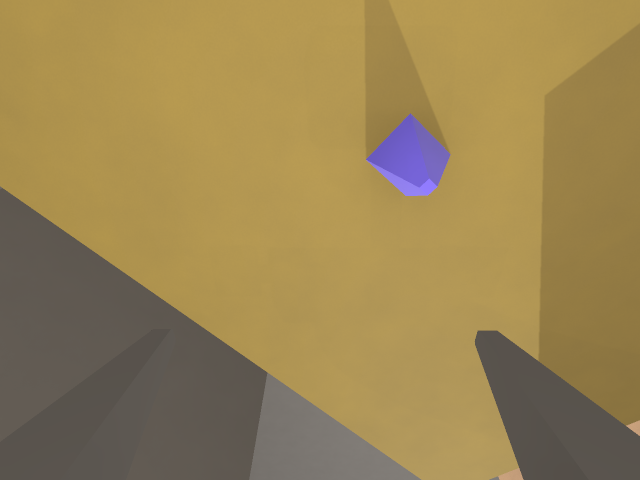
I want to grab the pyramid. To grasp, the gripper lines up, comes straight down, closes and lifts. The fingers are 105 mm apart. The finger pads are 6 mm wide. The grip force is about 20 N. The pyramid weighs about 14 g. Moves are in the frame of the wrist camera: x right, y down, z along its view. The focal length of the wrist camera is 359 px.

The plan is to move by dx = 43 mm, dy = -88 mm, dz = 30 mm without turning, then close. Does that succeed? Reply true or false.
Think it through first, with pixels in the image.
Open fingertips: [300, 113] and [545, 112]
Their height above the table: 19 mm
Way in: clear.
Between the pads: nothing. They close 9 mm to the side of it.
Answer: false

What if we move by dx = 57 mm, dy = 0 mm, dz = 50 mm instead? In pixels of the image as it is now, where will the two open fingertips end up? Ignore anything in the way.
[333, 307] and [549, 308]

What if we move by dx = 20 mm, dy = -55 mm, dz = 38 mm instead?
[252, 191] and [484, 191]

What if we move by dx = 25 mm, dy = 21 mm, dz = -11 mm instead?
[238, 408] and [569, 410]

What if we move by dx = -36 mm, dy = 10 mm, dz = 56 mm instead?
[147, 325] and [355, 326]

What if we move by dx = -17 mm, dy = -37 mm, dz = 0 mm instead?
[124, 226] and [425, 227]

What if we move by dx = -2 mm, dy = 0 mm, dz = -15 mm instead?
[149, 346] and [491, 348]
